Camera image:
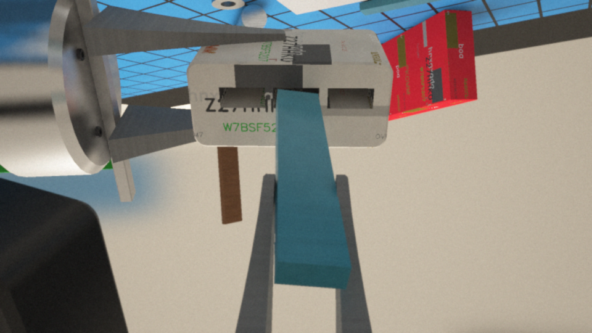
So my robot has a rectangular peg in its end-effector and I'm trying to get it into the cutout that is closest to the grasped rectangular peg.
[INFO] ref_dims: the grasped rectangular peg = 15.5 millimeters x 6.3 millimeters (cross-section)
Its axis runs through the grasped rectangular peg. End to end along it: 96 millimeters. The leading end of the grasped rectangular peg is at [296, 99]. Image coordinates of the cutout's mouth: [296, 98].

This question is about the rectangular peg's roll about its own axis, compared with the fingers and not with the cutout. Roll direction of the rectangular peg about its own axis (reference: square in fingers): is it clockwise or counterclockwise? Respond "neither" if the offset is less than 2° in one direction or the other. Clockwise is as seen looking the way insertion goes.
Clockwise

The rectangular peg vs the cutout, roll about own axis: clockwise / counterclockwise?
Clockwise

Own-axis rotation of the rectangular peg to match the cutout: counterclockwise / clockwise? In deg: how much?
8° counterclockwise

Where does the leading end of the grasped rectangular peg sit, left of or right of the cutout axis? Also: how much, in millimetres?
0.3 mm right

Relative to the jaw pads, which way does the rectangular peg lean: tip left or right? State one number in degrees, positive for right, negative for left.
-3

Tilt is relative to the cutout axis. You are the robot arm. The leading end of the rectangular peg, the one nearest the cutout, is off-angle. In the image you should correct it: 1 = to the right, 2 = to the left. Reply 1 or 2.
1

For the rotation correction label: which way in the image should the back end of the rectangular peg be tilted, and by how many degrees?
Left, 3°

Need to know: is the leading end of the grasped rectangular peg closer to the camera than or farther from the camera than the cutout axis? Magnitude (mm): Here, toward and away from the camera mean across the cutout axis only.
0.4 mm closer
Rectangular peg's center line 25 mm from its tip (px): [299, 127]
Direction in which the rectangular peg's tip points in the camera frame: [-0.03, -0.51, 0.86]
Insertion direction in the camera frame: [0.03, -0.51, 0.86]
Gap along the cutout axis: 1.9 mm
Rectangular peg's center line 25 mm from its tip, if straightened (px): [295, 127]
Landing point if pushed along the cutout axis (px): [297, 97]
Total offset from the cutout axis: 0.5 mm
